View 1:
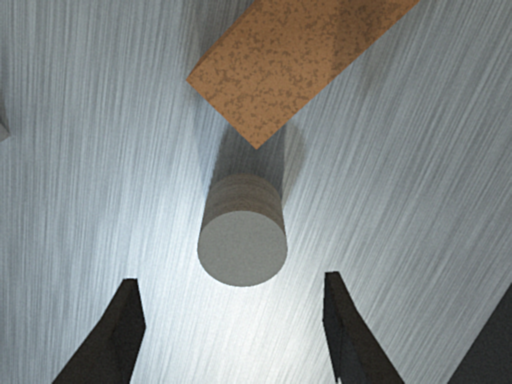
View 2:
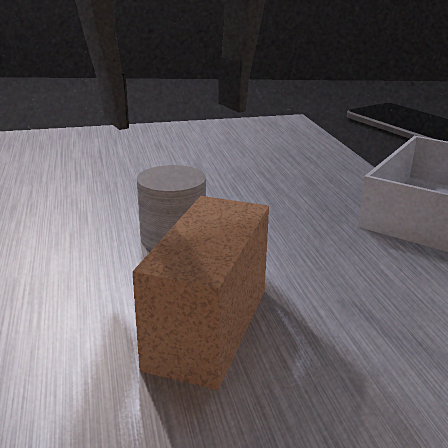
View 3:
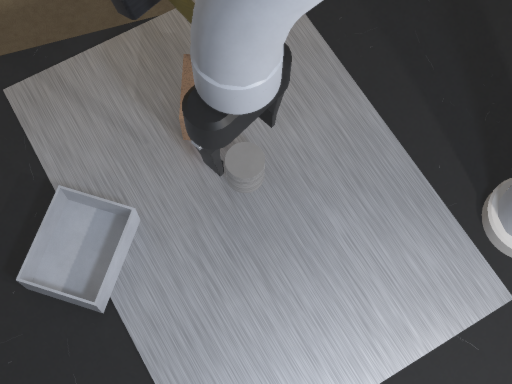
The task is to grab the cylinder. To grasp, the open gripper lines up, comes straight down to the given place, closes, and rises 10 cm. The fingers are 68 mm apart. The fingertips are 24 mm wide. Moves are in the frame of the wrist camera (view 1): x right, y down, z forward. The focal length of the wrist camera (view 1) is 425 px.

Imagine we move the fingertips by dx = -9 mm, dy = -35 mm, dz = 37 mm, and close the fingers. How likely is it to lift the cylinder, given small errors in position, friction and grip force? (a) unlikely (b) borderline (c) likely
b

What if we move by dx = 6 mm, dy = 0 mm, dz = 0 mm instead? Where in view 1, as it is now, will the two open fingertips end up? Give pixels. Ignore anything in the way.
[158, 303] and [339, 297]

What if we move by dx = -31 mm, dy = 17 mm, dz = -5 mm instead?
[53, 355] and [240, 348]

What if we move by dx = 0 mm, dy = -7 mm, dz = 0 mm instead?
[142, 284] and [323, 278]

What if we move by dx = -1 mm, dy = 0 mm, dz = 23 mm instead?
[154, 289] and [312, 284]
